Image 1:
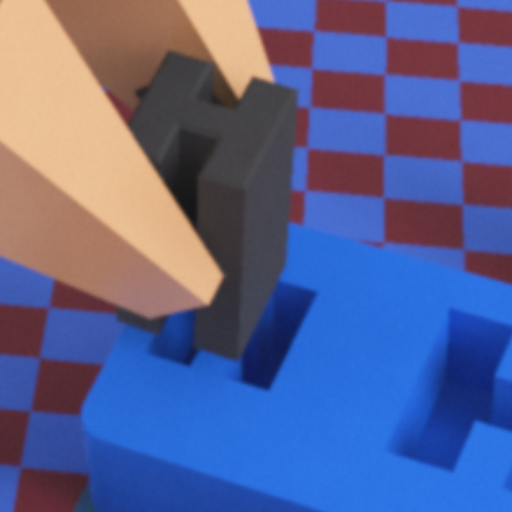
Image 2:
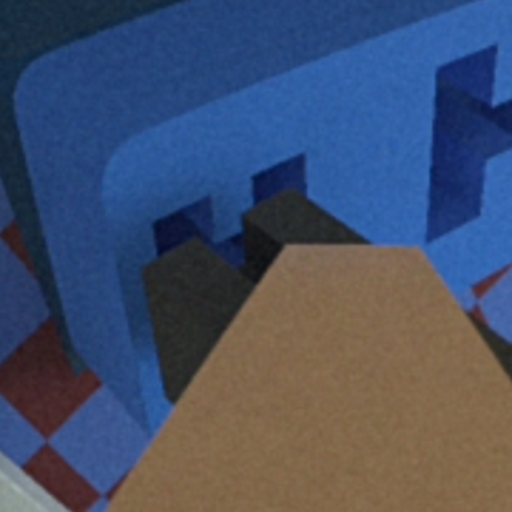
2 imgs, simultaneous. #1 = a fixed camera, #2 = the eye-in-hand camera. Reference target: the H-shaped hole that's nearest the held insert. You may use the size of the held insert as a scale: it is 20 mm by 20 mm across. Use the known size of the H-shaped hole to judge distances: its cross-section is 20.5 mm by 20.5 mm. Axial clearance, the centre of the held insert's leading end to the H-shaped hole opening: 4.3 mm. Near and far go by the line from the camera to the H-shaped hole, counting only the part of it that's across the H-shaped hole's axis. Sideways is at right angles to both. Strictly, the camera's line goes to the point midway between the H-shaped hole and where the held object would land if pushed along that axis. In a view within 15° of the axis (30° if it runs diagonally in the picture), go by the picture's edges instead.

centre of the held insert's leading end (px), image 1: (201, 295)
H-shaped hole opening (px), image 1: (231, 322)
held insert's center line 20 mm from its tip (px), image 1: (203, 215)
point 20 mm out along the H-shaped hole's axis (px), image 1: (227, 241)
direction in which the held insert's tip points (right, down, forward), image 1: [0.07, 0.56, 0.82]
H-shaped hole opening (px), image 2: (237, 254)
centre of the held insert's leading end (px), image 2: (221, 290)
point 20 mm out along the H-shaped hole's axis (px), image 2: (343, 350)
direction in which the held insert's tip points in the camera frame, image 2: [-0.67, -0.57, 0.47]
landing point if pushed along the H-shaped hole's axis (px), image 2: (201, 271)
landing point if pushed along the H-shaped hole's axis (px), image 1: (202, 312)
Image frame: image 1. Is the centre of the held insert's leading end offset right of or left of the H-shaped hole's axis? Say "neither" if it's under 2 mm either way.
left
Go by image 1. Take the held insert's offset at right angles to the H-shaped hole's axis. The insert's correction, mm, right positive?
4.4 mm
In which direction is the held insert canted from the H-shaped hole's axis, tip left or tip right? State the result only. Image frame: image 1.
left
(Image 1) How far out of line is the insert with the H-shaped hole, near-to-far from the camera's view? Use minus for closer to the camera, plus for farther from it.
+2.3 mm
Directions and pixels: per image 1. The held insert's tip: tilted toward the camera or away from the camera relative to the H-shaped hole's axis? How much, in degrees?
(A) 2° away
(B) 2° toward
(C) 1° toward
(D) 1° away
A
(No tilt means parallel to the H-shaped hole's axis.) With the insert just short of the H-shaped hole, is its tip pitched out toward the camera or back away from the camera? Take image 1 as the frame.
Back away from the camera
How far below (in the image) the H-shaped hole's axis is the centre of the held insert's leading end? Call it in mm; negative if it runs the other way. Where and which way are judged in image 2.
4.2
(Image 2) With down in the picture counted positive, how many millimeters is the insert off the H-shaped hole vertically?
4.2 mm
